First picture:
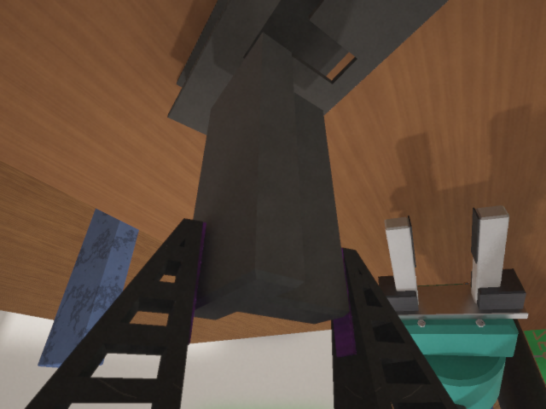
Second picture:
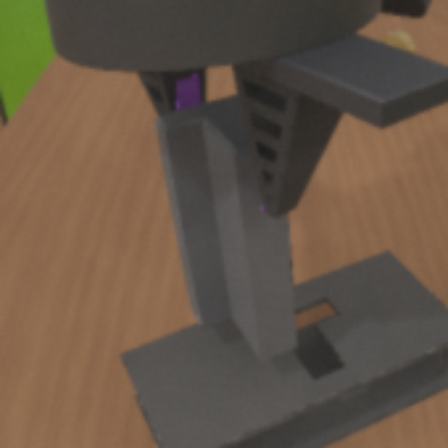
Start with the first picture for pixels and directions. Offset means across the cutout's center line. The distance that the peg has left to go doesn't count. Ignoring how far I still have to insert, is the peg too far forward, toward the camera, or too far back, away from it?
It's too far back.

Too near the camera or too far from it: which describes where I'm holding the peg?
Too far from it.

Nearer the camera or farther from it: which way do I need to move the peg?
Nearer the camera.

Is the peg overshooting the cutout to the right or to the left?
left
